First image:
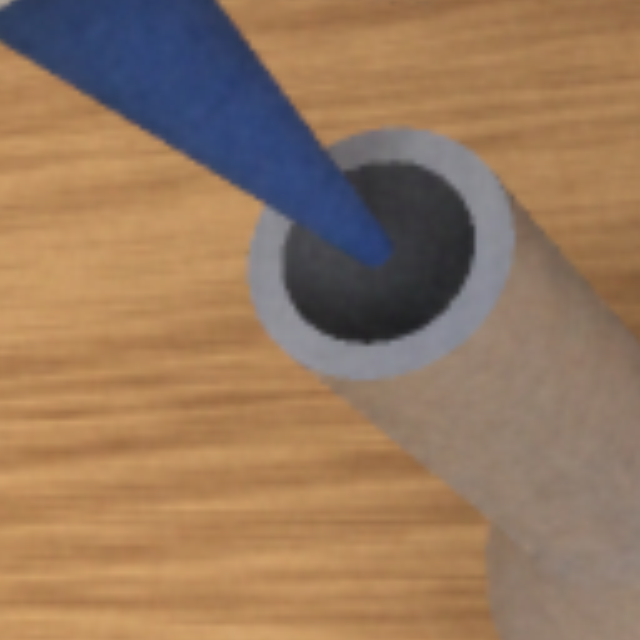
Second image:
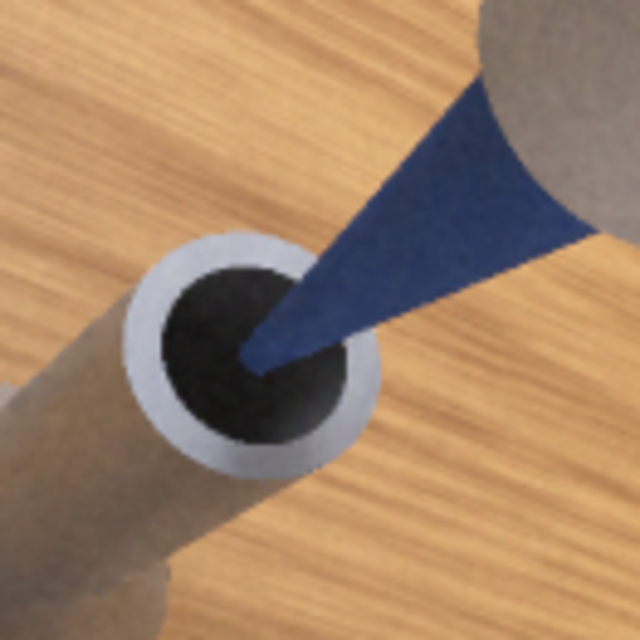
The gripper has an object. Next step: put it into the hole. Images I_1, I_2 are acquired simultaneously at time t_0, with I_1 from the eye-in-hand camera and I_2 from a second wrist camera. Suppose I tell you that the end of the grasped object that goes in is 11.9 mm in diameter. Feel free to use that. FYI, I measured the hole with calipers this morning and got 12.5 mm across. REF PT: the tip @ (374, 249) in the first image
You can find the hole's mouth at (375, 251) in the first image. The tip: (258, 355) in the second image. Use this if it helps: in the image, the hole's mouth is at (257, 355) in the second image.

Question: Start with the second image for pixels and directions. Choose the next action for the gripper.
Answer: It's lined up and straight, so guide it straight in.
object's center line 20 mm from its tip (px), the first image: (241, 127)
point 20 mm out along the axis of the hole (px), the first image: (247, 126)
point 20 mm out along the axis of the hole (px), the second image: (374, 269)
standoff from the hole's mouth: 0.2 mm
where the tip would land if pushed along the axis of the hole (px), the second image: (257, 356)
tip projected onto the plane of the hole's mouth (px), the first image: (375, 250)

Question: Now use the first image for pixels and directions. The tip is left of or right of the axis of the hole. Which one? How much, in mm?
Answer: 0.0 mm
